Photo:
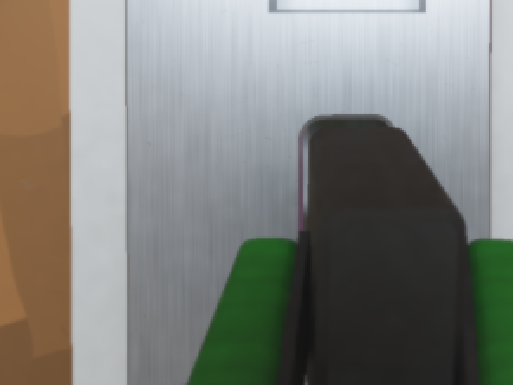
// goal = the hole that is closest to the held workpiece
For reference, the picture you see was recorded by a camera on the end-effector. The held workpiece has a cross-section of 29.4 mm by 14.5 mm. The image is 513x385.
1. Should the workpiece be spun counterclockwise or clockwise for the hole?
Counterclockwise
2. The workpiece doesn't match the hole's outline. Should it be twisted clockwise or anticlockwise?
anticlockwise
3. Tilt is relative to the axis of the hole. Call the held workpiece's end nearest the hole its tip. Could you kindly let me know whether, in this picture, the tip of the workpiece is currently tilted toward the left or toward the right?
The tip is tilted toward the left.
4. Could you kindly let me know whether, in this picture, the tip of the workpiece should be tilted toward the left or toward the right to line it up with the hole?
The tip should be tilted toward the right.
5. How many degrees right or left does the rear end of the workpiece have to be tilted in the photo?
4° left.
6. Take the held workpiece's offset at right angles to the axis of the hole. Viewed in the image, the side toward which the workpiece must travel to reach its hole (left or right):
Left
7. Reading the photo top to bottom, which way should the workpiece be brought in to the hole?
Toward the bottom
